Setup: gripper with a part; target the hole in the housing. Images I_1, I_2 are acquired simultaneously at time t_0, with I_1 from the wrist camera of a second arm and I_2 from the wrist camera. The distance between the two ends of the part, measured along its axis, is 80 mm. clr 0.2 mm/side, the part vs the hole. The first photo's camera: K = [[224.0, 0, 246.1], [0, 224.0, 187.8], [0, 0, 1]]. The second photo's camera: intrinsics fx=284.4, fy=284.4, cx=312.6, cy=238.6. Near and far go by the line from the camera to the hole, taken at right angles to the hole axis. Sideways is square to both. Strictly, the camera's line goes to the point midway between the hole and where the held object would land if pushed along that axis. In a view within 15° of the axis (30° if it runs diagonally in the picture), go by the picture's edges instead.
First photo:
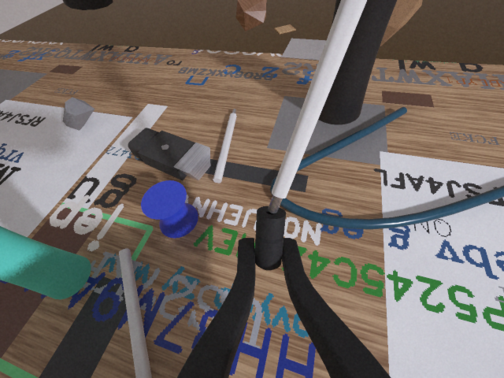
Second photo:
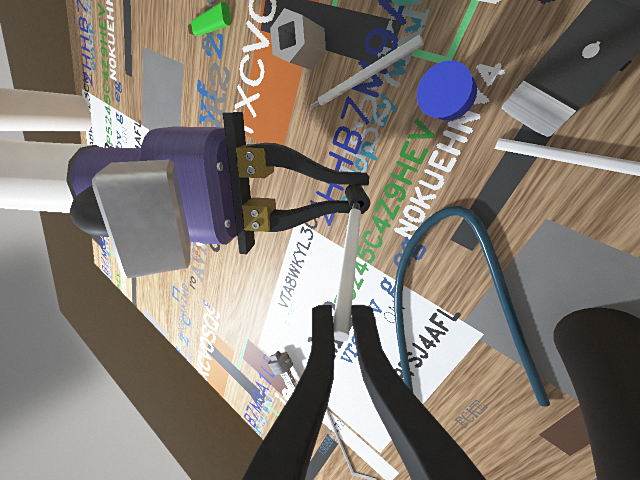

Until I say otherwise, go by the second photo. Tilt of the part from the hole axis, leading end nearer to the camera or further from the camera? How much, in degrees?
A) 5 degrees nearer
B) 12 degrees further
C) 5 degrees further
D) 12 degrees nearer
A
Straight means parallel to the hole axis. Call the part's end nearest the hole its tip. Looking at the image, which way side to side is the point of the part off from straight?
Right
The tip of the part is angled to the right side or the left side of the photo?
It is angled to the right side.
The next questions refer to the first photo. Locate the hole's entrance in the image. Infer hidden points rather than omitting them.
(271, 212)
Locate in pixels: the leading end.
(272, 210)
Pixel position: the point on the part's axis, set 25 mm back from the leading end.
(296, 147)
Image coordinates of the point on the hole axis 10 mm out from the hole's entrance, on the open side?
(273, 187)
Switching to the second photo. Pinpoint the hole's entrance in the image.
(360, 203)
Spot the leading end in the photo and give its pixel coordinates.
(356, 205)
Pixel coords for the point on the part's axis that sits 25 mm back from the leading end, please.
(352, 233)
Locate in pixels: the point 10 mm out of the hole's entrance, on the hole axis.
(363, 210)
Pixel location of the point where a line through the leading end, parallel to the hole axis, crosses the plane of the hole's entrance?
(355, 204)
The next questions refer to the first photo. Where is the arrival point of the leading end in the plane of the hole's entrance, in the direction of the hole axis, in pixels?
(272, 215)
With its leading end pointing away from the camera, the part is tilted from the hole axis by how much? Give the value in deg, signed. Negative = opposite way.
10
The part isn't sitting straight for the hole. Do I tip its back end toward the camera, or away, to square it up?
Away
